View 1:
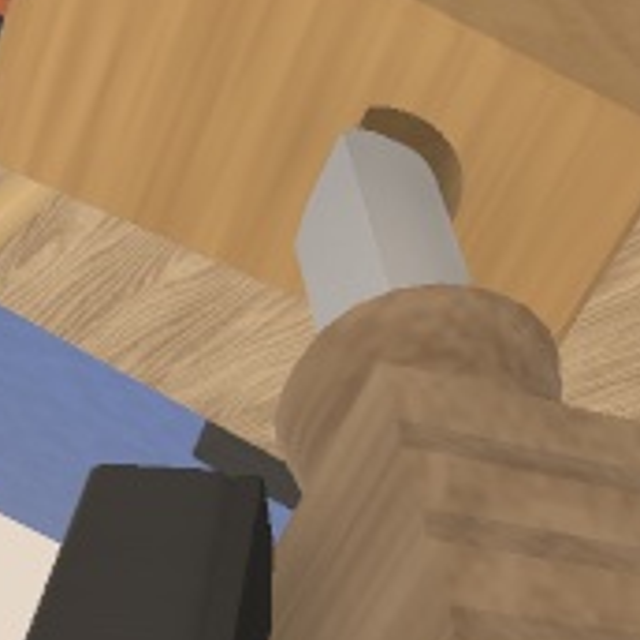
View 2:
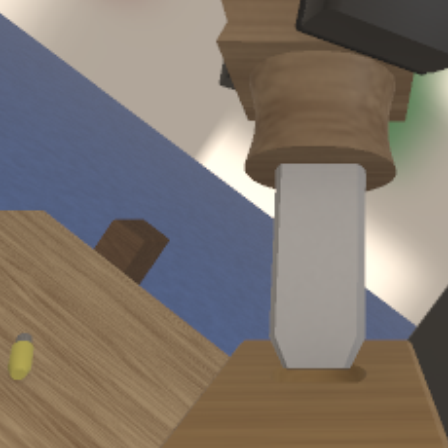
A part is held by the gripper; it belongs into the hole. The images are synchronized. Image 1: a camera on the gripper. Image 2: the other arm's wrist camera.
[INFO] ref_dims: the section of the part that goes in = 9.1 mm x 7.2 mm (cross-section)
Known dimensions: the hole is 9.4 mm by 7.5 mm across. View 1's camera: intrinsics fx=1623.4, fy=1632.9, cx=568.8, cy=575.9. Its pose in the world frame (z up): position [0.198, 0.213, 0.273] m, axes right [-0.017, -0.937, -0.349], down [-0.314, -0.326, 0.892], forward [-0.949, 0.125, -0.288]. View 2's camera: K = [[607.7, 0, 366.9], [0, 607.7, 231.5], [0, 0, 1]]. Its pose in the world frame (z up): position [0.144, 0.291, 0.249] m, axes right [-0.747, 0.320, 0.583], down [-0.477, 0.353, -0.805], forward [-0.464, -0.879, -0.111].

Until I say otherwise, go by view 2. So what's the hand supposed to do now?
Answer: Tilt the part's back end 17.9° to the near side, pivoting on its tip. Shift the part 1.9 mm to the far side. Then slide it straight in.
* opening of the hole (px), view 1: [384, 181]
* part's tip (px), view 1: [352, 175]
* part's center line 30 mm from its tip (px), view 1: [464, 556]
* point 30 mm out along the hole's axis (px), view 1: [321, 499]
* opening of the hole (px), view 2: [318, 373]
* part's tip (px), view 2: [316, 368]
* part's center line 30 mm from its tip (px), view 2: [323, 80]
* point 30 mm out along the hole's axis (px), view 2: [317, 61]
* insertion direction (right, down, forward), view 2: [0.00, 1.00, 0.06]
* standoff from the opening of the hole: 1.1 mm
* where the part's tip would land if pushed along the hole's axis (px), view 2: [316, 380]
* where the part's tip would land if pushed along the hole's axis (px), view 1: [354, 166]
